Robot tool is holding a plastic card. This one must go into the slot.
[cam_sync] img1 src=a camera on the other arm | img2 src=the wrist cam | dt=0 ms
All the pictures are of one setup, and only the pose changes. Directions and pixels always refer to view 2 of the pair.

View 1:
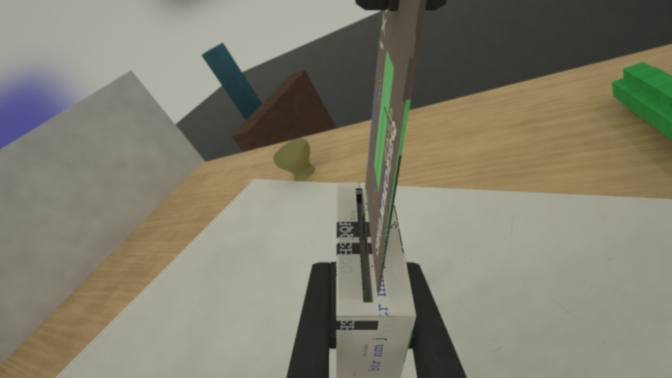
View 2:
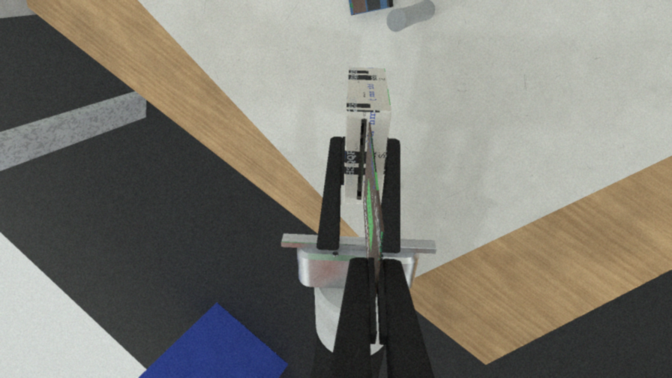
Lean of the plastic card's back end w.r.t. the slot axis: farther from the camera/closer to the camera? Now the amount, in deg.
2 degrees closer
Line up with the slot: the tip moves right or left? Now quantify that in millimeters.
2.9 mm left
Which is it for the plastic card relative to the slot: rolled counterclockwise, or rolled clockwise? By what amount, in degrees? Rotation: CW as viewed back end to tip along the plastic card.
0 degrees
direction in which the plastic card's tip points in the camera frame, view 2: [0.02, -0.58, 0.81]

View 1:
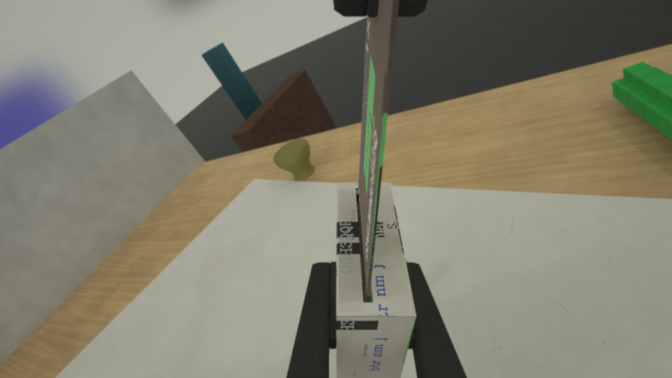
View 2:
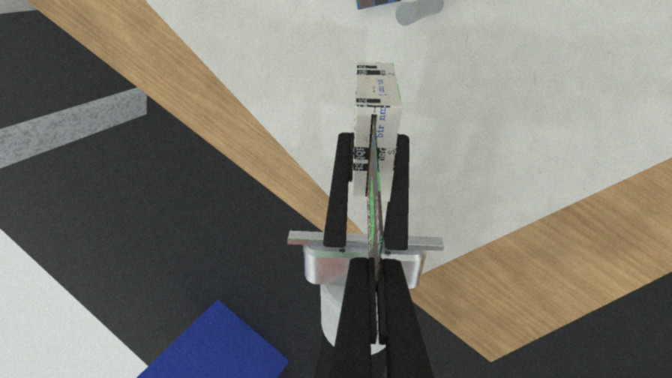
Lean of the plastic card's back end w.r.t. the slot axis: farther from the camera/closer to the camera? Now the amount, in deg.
0 degrees
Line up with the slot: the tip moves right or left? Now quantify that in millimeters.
0.0 mm
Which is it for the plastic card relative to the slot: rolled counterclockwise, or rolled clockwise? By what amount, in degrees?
0 degrees
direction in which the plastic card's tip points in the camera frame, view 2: [0.05, -0.62, 0.78]
